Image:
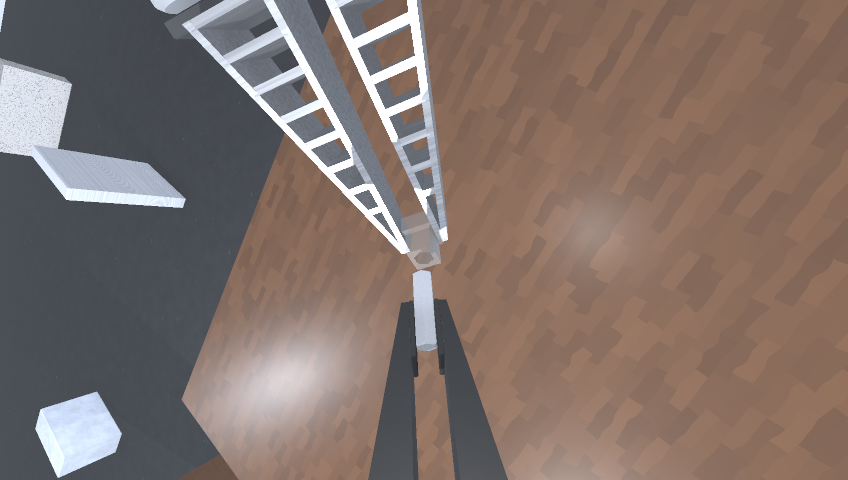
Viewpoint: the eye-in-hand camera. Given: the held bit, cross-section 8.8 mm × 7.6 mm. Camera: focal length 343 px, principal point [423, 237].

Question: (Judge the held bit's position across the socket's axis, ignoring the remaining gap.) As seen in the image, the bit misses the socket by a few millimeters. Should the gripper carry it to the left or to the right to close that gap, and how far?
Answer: To the right, 1.4 mm
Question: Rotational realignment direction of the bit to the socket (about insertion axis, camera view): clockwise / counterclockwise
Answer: counterclockwise
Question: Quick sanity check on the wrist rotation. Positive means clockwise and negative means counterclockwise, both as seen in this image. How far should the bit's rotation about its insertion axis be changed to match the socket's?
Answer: -15°
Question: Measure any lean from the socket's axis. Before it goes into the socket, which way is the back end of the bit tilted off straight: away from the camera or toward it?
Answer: The back end is tilted 5° away from the camera.
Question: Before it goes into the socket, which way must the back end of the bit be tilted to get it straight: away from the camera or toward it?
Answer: The back end must be tilted 5° toward the camera.
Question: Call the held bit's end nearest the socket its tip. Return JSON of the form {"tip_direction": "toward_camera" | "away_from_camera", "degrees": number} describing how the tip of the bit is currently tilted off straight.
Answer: {"tip_direction": "toward_camera", "degrees": 5}
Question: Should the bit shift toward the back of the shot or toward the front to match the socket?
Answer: Toward the back
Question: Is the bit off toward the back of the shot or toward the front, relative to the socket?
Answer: Toward the front
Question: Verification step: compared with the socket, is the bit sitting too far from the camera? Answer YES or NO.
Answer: NO
